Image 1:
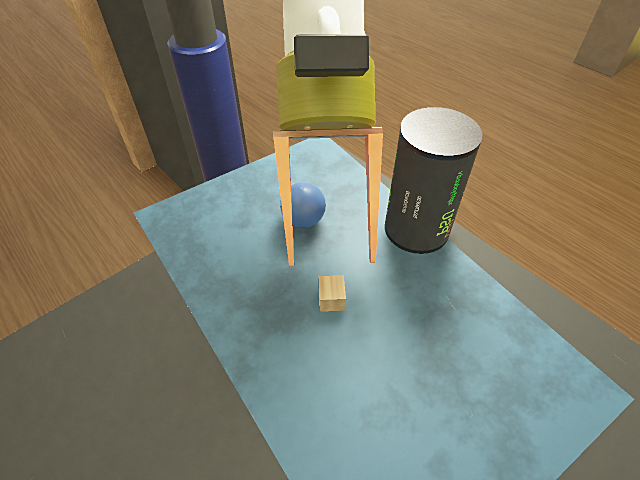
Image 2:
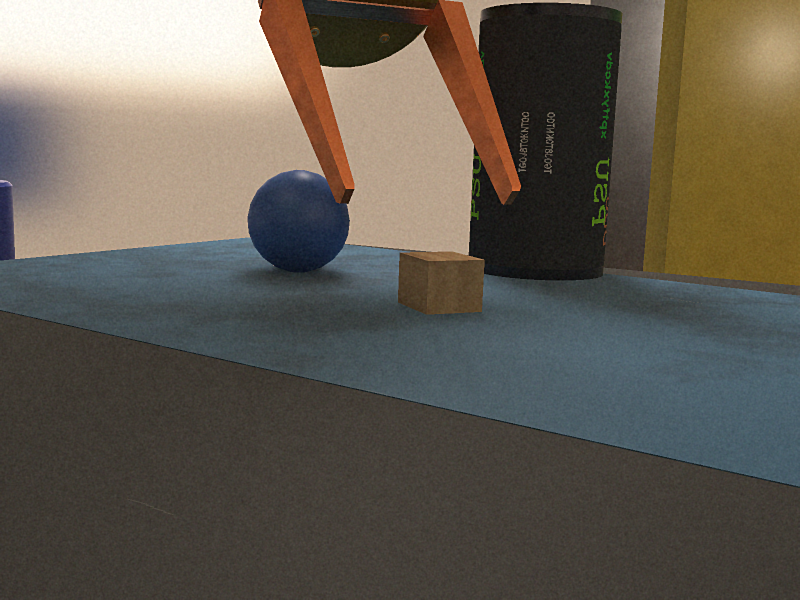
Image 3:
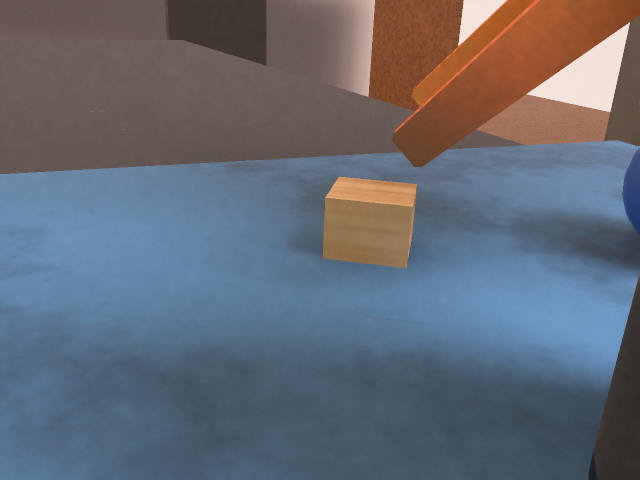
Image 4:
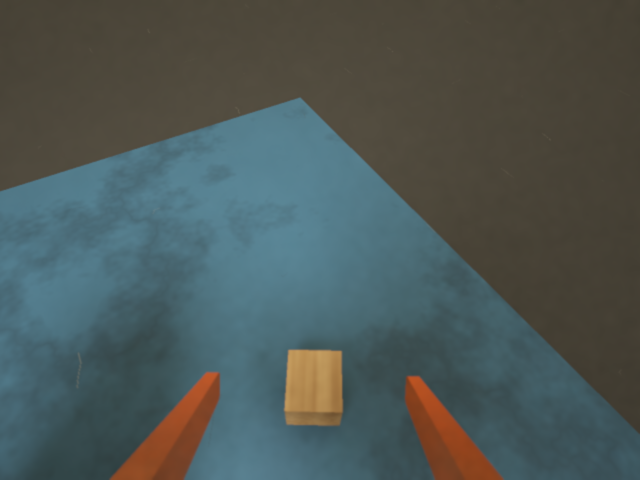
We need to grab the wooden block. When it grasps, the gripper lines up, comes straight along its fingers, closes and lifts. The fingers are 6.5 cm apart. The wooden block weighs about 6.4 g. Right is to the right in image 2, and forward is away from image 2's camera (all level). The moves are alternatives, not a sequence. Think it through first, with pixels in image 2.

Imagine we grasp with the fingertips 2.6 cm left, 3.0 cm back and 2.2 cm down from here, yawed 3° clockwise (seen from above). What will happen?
Open fingertips: [264, 265] and [444, 262]
Their height above the table: 1.8 cm
Way in: a finger hits the wooden block at [437, 258].
Answer: A finger hits the wooden block on the way in.

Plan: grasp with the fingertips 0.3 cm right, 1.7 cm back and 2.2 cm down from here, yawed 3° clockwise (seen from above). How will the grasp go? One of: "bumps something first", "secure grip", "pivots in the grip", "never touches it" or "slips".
Open fingertips: [354, 264] and [521, 261]
Their height above the table: 1.8 cm
Way in: clear.
The fingers overlap it by 0.7 cm from their tips.
Width at the pads: 2.1 cm
Once gripped, the pads press on it head-on.
Weight: about 6.4 g
Center of mass: [440, 281]
The pads can hold that.
Answer: secure grip

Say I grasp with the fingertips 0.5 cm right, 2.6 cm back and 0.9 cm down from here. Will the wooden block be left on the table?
Open fingertips: [363, 229] and [530, 228]
Their height above the table: 3.1 cm
Way in: clear.
Between the pads: nothing. They close 1.1 cm to the side of it.
Answer: Yes
